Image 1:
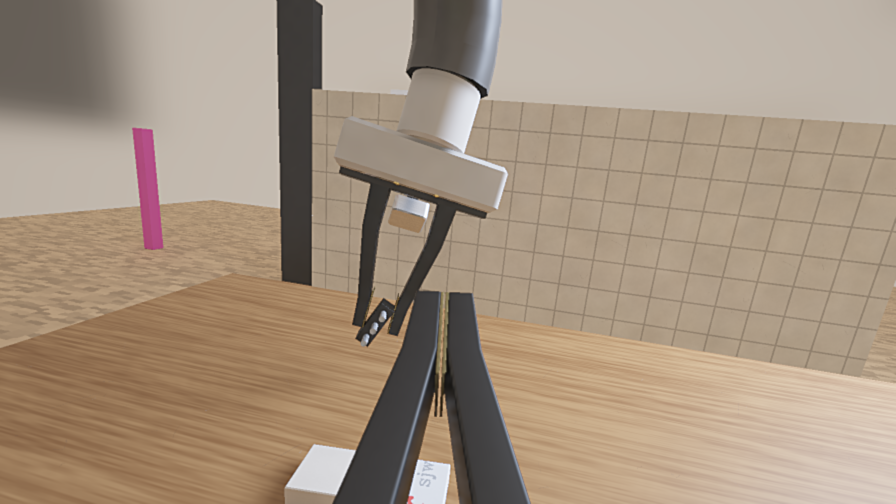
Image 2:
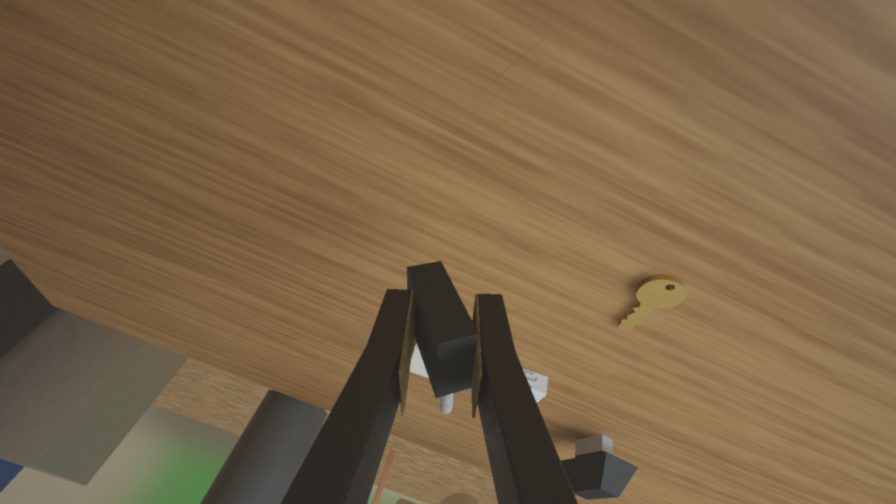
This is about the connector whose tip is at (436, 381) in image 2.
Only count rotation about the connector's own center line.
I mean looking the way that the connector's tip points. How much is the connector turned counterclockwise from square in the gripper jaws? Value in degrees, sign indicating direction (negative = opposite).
21
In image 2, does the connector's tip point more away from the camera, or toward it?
Away
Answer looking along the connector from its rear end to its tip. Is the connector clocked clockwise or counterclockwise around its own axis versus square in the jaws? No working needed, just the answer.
Counterclockwise
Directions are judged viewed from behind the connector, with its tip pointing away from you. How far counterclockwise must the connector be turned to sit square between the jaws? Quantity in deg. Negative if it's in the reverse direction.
-21
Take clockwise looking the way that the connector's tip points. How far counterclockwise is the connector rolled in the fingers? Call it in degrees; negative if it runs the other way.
21
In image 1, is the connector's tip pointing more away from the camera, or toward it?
Toward
